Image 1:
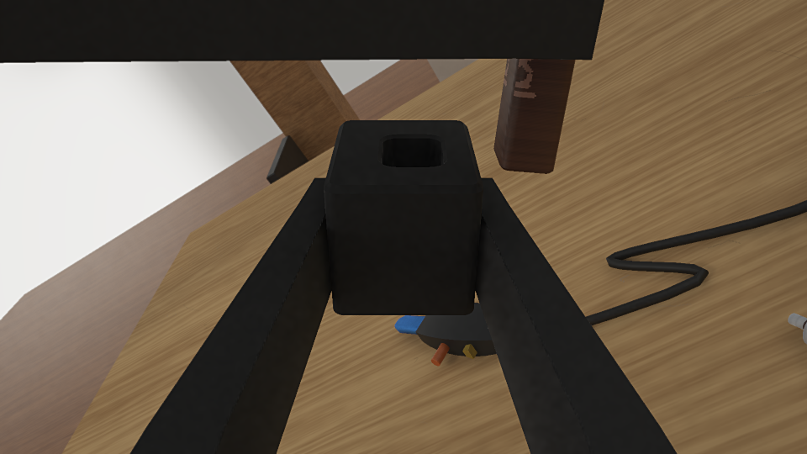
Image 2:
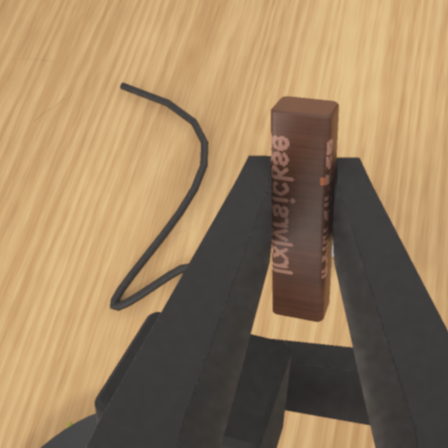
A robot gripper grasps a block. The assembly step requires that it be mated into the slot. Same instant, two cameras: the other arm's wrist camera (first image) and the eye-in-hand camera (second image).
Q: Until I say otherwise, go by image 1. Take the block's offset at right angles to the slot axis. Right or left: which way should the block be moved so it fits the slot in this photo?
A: left
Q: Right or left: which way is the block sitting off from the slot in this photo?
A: right
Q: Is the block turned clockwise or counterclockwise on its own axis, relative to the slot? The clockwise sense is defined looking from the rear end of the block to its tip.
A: clockwise
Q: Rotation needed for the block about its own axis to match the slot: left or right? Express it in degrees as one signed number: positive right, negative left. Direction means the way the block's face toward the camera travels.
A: +2
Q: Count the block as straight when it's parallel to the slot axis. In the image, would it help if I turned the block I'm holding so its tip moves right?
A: Yes
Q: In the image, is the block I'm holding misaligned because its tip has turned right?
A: No
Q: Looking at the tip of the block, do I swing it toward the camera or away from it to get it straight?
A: Away
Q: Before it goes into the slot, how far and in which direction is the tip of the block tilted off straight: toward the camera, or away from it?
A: 6° toward the camera
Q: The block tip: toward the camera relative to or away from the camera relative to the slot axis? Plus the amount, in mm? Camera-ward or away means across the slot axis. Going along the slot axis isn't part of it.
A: toward, 17.9 mm
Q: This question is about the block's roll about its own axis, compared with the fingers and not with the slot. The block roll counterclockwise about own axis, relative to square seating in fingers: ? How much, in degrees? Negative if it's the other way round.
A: -14
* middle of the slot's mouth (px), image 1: (412, 149)
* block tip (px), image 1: (521, 161)
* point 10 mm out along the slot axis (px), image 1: (412, 111)
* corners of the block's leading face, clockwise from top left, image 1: (495, 149), (538, 153), (551, 174), (502, 170)
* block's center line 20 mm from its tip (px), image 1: (538, 65)
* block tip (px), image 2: (301, 307)
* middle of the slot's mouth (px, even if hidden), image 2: (204, 364)
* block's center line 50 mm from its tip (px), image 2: (304, 146)
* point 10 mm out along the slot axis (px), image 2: (203, 338)
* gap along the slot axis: 6.1 mm
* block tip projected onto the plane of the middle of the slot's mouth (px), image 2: (299, 322)
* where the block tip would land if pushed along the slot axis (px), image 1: (518, 186)
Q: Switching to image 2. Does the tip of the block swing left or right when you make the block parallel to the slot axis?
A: left
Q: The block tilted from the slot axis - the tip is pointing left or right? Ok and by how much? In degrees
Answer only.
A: right, 4°
